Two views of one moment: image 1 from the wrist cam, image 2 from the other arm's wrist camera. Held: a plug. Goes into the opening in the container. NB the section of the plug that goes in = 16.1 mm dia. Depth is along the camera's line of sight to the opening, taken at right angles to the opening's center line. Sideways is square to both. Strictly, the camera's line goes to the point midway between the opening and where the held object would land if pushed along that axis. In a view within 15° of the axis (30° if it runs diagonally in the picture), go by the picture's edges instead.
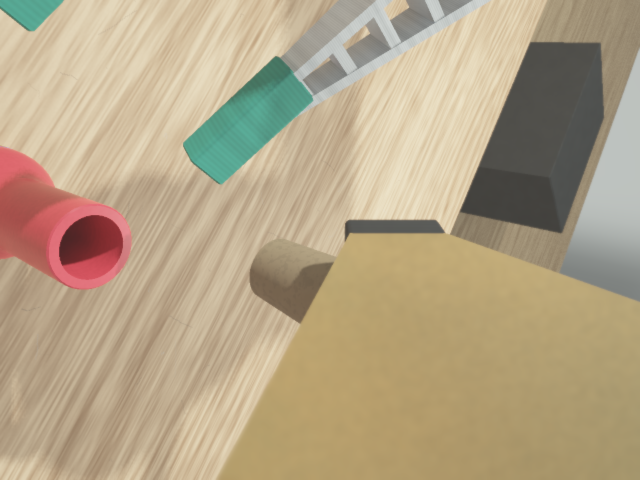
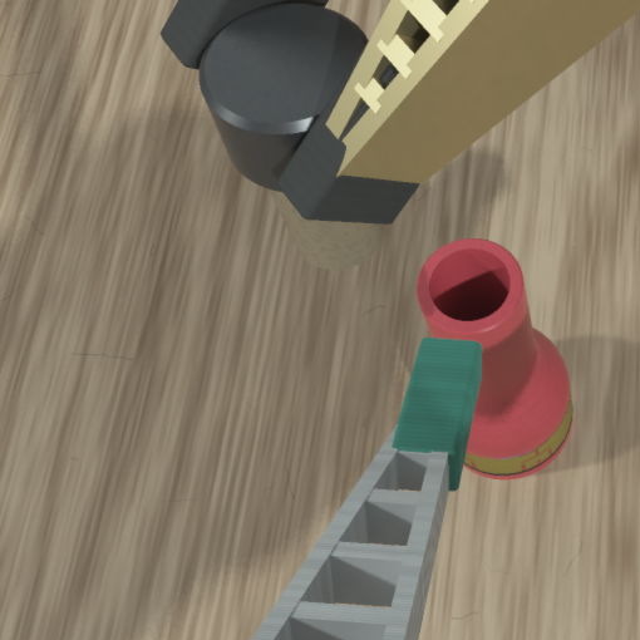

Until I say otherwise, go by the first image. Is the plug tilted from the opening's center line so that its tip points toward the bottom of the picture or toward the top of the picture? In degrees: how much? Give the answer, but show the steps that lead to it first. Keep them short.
Tip at (274, 268)
10 mm back along its center line: (305, 284)
If it were straight, that would be at (308, 281)
The difference has a component of 4.0 px toward the bottom of the picture
At about 4.73 px/mm, that's 4.0 / 4.73 = 0.8 mm
Its tail end leans asin(0.8 / 10) = 5° that way, so its tip points toward the top of the picture
Answer: Up, 5°

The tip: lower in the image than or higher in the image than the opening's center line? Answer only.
Higher

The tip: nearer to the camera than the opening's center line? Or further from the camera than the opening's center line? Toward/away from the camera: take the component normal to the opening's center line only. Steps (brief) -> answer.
The first image: tip at (274, 268), opening at (92, 247)
The second image: tip at (339, 232), opening at (469, 284)
Let g be the gap along the axis, d the offset away from the first image's camera, and s the offset downward in the first image
s ≈ -11.2 mm
In the first image it looks 35.3 mm out along the axis: 0.53 g + 0.84 d + 0.06 s = 35.3
In the second image it looks -17.9 mm across the axis (right is positive): -0.97 d + 0.24 s = -17.9
Solving: g = 43.0 mm, d = 15.7 mm
Answer: Further

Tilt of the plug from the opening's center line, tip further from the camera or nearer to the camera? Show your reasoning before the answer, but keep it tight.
Tip at (274, 268)
10 mm back along its center line: (305, 284)
If it were straight, that would be at (308, 281)
The difference has a component of 1.4 px nearer to the camera
At about 2.75 px/mm, that's 1.4 / 2.75 = 0.5 mm
Its tail end leans asin(0.5 / 10) = 3° that way, so its tip points further from the camera
Answer: Further
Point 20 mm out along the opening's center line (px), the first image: (139, 269)
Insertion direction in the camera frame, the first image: [-0.78, -0.23, 0.58]
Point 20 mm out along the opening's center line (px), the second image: (456, 235)
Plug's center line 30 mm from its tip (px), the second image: (300, 109)
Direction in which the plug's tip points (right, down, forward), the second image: [-0.03, 0.48, 0.88]
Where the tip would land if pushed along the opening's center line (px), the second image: (390, 339)
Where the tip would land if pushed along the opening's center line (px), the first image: (159, 227)
